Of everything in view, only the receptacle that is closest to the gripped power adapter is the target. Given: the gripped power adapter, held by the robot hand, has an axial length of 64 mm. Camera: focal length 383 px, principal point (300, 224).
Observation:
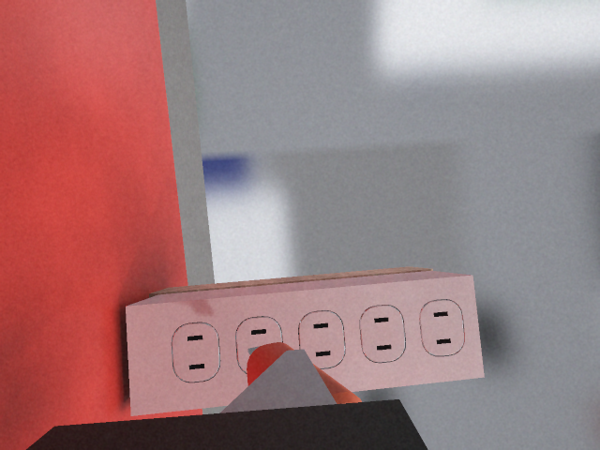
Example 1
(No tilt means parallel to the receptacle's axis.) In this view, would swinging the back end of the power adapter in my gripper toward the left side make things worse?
No
